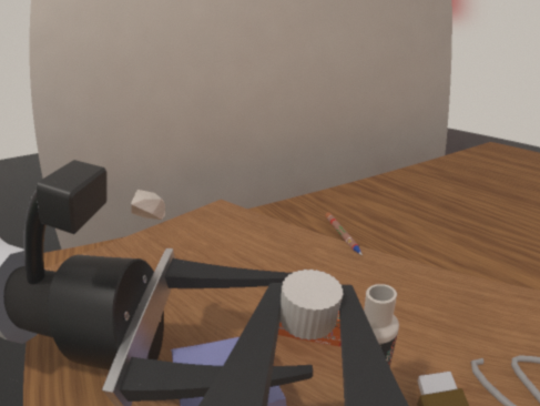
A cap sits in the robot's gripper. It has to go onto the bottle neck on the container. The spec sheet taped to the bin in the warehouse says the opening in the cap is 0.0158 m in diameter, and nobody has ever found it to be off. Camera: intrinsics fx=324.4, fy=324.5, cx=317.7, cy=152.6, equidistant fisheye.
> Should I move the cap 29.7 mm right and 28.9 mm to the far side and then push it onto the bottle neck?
No. Swing the cap's top 7° left and 3° to the far side, pivoting on its lower end. Then make that move, and push it straight on.
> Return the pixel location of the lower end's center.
(307, 318)
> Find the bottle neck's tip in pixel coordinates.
(381, 293)
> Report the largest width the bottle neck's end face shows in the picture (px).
31
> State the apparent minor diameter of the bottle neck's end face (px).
19
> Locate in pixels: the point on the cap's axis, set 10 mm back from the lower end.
(310, 300)
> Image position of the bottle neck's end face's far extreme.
(381, 283)
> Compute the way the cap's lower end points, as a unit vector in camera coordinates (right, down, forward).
[-0.12, 0.94, 0.31]
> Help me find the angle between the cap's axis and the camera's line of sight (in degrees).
43
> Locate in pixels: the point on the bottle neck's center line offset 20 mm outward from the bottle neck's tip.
(386, 257)
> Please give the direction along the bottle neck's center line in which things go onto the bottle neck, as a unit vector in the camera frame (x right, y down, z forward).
[-0.01, 0.97, 0.25]
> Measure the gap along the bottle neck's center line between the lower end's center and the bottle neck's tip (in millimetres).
8.0
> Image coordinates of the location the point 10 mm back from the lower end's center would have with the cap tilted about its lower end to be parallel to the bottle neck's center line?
(307, 299)
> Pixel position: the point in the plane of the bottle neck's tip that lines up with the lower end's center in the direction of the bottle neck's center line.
(307, 332)
